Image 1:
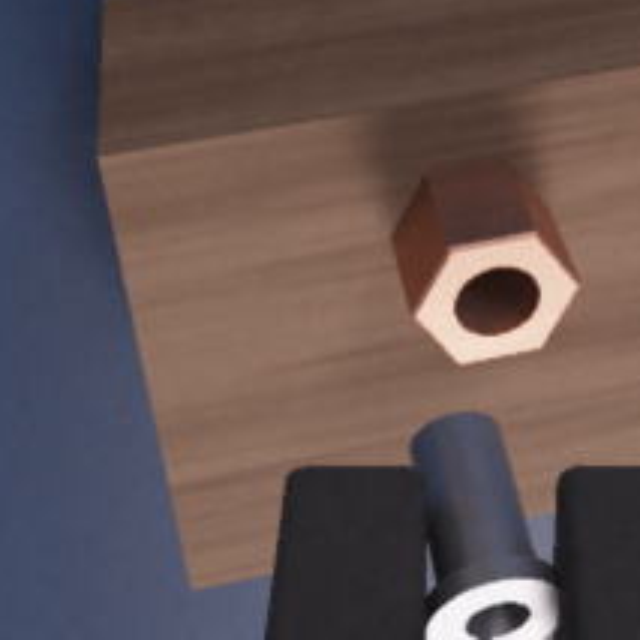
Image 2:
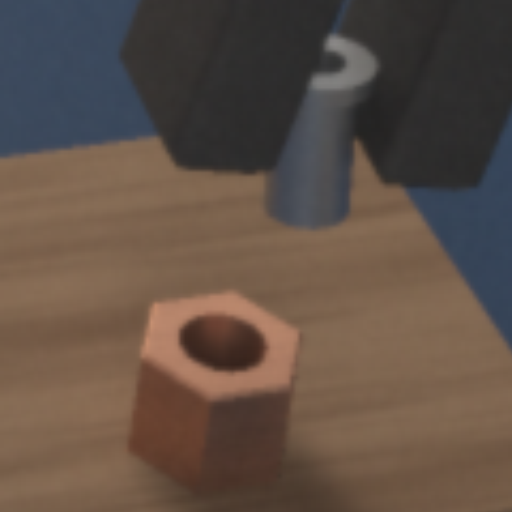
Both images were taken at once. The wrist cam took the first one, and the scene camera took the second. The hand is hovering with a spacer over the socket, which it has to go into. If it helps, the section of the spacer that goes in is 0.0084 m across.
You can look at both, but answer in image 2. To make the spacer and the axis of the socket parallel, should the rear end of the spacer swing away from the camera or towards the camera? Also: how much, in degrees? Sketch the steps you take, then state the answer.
Tip at [305, 207]
10 mm back along its center line: [313, 117]
If it were straight, that would be at [319, 126]
The difference has a component of 8.8 px away from the camera
At about 6.22 px/mm, that's 8.8 / 6.22 = 1.4 mm
Its rear end leans asin(1.4 / 10) = 8° that way, so its tip points towards the camera
So: Towards, 8°
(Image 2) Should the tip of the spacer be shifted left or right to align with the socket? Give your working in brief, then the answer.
Tip at [305, 207], socket at [223, 342]
Gap along the axis ≈ 14.5 mm
Pushed straight in, it lands at [286, 323]
Its miss has a component of 59.0 px right
Scale that way ≈ 10.31 px/mm
Offset = 59.0 / 10.31 = 5.7 mm
So: Left
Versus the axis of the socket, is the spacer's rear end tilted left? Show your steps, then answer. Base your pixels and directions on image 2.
Tip at [305, 207]
10 mm back along its center line: [313, 117]
If it were straight, that would be at [319, 126]
The difference has a component of 7.3 px left
At about 10.5 px/mm, that's 7.3 / 10.5 = 0.7 mm
Its rear end leans asin(0.7 / 10) = 4° that way, so its tip points right
So: Yes
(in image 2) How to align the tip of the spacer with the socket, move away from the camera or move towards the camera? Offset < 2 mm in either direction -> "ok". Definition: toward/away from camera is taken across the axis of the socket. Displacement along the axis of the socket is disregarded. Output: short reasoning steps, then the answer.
Image 2: tip at [305, 207], socket at [223, 342]
Image 1: tip at [455, 441], socket at [497, 301]
Let g be the gap along the axis, d the offset away from image 2's camera, and s the offset to the right in image 2
s ≈ 5.7 mm
In image 2 it looks 14.3 mm out along the axis: 0.78 g + 0.63 d = 14.3
In image 1 it looks -7.5 mm across the axis (right is positive): -0.65 d - 0.76 s = -7.5
Solving: g = 14.4 mm, d = 4.9 mm
So: Towards
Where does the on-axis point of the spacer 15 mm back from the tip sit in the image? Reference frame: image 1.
[494, 606]
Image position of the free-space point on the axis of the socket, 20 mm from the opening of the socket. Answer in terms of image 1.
[552, 461]
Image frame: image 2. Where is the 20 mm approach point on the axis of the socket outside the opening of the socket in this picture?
[249, 181]
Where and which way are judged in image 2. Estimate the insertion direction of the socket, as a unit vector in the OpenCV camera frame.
[-0.06, 0.87, 0.50]
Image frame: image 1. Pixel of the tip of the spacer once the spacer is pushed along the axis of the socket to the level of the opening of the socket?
[424, 327]
